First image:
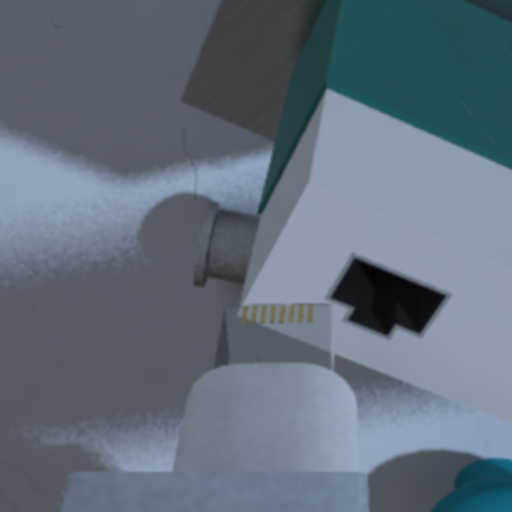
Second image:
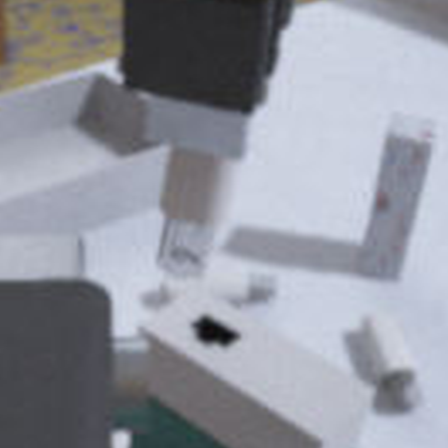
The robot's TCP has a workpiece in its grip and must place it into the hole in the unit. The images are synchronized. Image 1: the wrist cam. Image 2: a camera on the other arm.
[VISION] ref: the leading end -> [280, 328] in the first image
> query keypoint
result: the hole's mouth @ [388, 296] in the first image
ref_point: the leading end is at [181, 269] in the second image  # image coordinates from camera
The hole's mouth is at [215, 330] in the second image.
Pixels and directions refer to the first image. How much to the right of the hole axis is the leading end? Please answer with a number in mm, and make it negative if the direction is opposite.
-11.7
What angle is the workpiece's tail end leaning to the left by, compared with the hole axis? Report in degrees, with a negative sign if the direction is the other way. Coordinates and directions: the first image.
-4
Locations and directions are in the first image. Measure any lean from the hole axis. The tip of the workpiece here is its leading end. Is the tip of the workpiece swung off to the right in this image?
No.
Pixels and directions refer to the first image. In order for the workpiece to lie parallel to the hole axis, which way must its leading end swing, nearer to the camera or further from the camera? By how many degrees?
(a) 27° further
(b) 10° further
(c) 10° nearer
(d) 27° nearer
c
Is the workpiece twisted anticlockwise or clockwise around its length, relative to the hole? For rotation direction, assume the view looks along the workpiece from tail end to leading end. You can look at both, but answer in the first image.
anticlockwise
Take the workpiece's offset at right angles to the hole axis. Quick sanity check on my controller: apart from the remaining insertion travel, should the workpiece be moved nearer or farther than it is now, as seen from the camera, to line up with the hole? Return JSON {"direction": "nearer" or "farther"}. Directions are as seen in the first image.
{"direction": "farther"}
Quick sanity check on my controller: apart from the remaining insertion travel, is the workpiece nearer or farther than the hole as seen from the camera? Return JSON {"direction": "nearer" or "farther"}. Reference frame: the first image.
{"direction": "nearer"}
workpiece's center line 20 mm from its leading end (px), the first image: [269, 443]
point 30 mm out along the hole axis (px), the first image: [370, 492]
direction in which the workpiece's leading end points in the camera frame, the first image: [0.03, -0.50, 0.87]
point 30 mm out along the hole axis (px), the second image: [228, 229]
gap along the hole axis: 12.4 mm
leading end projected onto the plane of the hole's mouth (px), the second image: [177, 308]
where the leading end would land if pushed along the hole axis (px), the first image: [294, 258]
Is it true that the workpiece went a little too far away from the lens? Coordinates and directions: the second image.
Yes
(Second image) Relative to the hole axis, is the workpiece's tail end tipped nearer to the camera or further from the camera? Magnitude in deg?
further, 8°
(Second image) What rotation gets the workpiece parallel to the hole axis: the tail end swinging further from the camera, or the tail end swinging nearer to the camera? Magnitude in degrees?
nearer, 8°
